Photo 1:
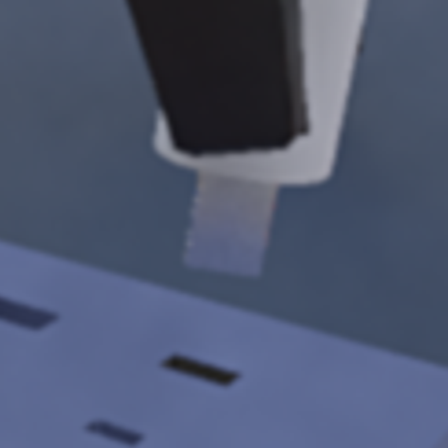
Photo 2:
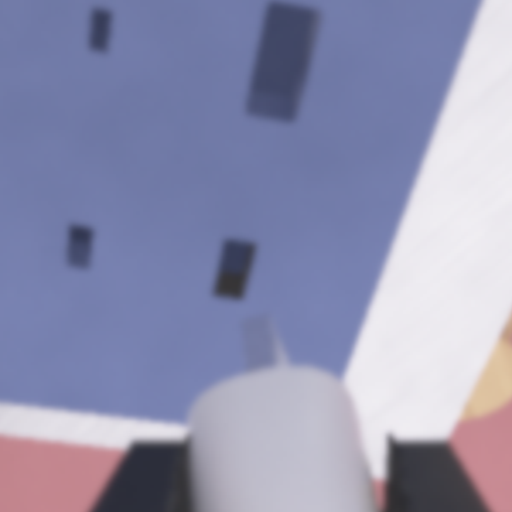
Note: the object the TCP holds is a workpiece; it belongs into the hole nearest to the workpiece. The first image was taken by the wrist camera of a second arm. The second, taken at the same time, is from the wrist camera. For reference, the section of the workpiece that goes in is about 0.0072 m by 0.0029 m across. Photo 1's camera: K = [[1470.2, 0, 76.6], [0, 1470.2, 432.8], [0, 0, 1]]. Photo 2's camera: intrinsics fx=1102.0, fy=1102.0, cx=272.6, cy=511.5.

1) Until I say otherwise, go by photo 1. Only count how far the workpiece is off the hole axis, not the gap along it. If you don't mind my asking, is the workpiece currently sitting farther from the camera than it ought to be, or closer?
farther
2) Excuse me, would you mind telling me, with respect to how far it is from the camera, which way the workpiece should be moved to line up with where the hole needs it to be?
Nearer the camera
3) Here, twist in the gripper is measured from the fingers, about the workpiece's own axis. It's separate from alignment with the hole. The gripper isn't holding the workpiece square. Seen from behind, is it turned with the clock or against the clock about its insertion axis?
It's turned against the clock.
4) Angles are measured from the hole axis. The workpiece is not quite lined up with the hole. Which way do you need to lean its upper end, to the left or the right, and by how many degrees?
To the left, 4.9°
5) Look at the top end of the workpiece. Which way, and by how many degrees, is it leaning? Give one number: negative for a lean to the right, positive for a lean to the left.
-4.9°
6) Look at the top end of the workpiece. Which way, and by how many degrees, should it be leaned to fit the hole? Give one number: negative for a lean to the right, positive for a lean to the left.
+4.9°
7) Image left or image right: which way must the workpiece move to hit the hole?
Image left
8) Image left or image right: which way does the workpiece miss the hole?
Image right
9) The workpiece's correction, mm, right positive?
-1.2 mm
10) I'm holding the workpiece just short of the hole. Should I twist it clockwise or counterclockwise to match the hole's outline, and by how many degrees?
Clockwise, 27.4 degrees.
